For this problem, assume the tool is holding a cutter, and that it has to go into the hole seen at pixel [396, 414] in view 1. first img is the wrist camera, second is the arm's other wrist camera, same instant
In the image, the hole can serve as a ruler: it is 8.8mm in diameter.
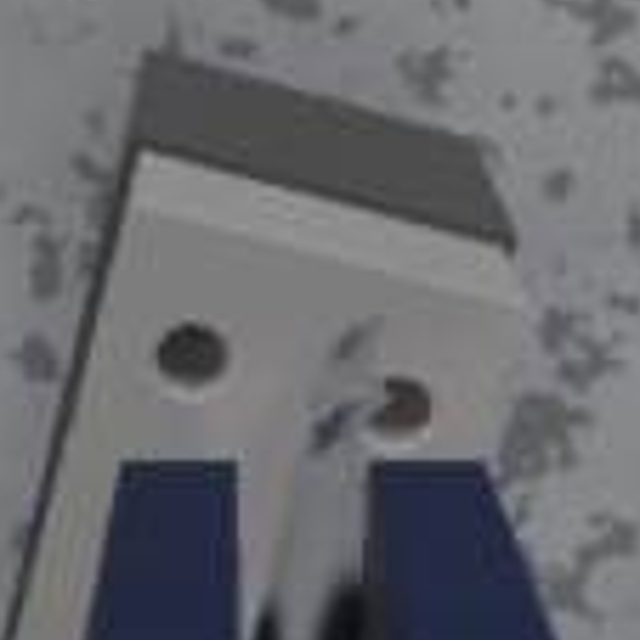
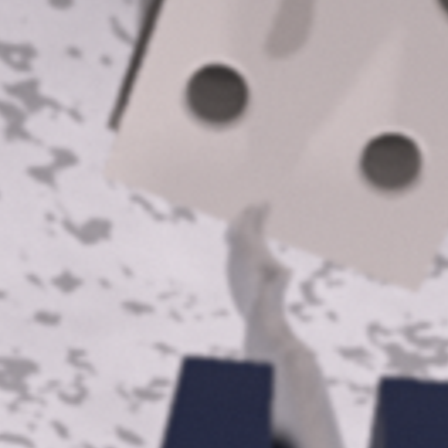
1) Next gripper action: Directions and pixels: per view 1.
Swing the cutter's rear end 8° to the right, pivoting on its leading end. Shift the cutter 0.24 cm to the right and 1.50 cm away from the viewer. Then push it straight in.
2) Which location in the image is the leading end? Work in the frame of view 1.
(360, 341)
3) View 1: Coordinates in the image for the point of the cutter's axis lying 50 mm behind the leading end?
(322, 551)
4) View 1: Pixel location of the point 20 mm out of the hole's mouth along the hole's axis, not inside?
(413, 487)
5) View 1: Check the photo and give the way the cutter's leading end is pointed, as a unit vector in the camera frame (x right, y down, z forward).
[0.15, -0.50, 0.85]
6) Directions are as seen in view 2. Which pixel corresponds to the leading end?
(247, 223)
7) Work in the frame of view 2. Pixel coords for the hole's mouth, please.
(217, 95)
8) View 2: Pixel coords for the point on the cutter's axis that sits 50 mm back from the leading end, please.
(294, 411)
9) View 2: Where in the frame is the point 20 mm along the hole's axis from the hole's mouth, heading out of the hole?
(208, 146)
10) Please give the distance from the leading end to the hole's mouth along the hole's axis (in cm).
1.06 cm
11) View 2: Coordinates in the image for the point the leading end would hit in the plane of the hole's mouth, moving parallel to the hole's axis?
(250, 194)
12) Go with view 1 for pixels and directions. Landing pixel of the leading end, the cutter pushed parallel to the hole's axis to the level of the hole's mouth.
(353, 308)
